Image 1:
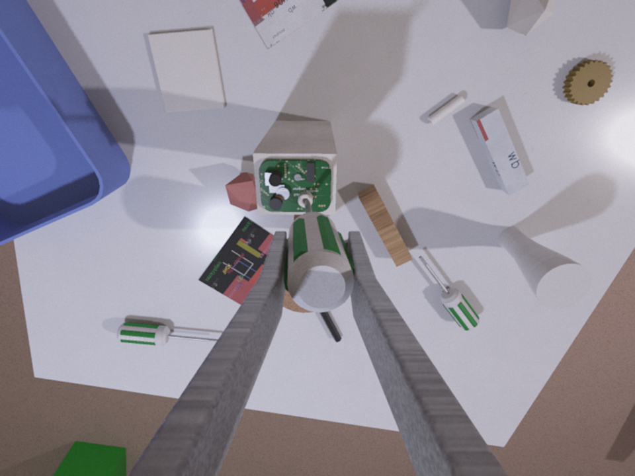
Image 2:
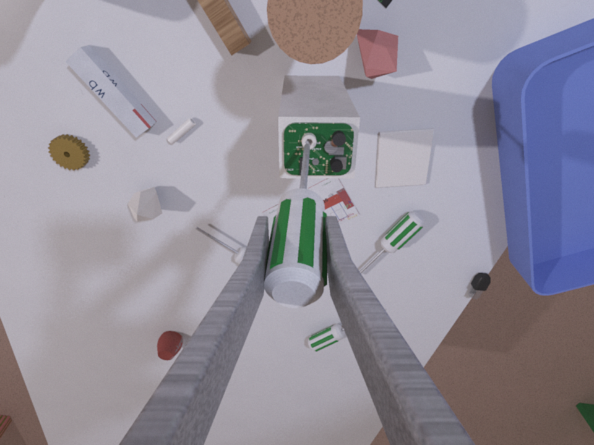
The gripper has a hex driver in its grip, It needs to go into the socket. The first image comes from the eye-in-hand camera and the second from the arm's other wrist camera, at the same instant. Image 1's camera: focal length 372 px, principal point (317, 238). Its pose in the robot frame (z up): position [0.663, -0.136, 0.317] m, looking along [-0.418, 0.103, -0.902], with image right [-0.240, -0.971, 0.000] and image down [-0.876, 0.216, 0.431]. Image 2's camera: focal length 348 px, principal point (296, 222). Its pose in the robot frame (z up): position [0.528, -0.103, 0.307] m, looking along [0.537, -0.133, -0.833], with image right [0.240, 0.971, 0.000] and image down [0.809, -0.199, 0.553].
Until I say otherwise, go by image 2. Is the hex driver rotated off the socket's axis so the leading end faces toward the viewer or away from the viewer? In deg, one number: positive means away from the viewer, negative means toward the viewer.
-9.9
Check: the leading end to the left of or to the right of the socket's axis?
left
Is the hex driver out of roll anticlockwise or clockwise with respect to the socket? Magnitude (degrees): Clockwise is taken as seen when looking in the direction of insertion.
Can't tell exactly from this view: probably between 8.0° clockwise and 32.0° anticlockwise. I'd look again from closer, or from another side.
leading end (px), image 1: (307, 202)
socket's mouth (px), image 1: (305, 201)
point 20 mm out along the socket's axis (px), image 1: (304, 217)
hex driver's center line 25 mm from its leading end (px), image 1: (309, 215)
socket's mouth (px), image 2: (309, 142)
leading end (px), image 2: (307, 146)
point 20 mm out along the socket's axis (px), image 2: (310, 154)
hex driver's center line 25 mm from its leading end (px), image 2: (304, 170)
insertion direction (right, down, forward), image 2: [0.00, -0.49, 0.87]
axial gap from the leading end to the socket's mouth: 0.004 m
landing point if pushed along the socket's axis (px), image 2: (306, 144)
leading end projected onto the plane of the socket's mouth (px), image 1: (307, 199)
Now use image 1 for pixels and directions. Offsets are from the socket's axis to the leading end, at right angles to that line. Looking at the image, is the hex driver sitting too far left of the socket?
No
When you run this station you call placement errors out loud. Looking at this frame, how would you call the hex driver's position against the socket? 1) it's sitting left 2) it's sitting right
2
